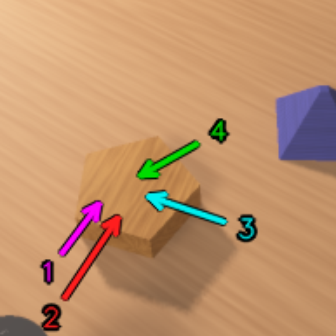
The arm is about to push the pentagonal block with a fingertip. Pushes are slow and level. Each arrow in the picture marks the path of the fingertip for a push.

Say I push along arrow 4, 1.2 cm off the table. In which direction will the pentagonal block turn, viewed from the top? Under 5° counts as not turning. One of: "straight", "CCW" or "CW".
CCW
